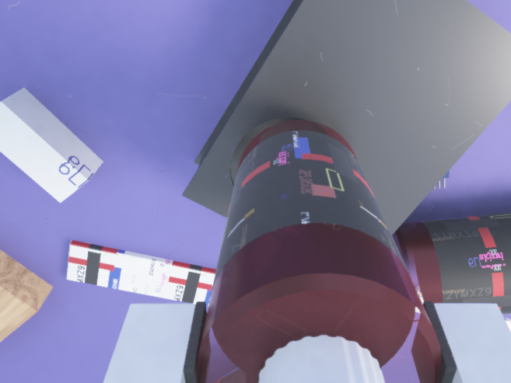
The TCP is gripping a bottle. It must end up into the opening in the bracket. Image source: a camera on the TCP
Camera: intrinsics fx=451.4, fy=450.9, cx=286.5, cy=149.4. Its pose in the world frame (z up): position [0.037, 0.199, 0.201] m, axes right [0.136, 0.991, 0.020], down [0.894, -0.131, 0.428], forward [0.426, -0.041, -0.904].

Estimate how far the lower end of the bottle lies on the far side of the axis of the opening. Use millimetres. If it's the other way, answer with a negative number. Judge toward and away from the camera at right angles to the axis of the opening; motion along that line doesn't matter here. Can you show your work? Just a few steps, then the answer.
Leading end at (298, 176), opening at (288, 171)
Gap along the axis ≈ 10.6 mm
Pushed straight in, it lands at (297, 164)
Its miss has a component of 7.2 px to the near side
Scale that way ≈ 2.11 px/mm
Offset = 7.2 / 2.11 = 3.4 mm
Answer: -3.4
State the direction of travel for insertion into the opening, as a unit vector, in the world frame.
[0.00, 0.00, -1.00]
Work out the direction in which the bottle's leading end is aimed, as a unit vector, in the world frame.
[0.08, -0.01, -1.00]
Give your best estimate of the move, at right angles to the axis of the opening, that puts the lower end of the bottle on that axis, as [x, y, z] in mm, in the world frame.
[3.1, -4.0, 0.0]
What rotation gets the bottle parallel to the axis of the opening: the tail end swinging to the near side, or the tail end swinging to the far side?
Far side
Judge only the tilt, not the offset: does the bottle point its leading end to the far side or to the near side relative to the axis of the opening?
Far side
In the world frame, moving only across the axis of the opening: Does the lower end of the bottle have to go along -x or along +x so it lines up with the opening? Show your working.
Move right ≈ -3.7 mm, along [0.07, 1.00, 0.00]
Move to the far side ≈ 3.4 mm, along [1.00, -0.07, 0.00]
x: -3.7 × 0.07 + 3.4 × 1.0 = 3.1 mm
Answer: +x
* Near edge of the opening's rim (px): (284, 117)
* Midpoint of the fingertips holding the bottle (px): (313, 326)
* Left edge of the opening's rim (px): (230, 175)
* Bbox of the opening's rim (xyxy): [230, 117, 346, 220]
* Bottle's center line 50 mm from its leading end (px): (305, 245)
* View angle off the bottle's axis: 24°
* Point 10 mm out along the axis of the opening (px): (289, 183)
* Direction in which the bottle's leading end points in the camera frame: [-0.02, -0.35, 0.94]
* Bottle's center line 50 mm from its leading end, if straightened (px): (305, 257)
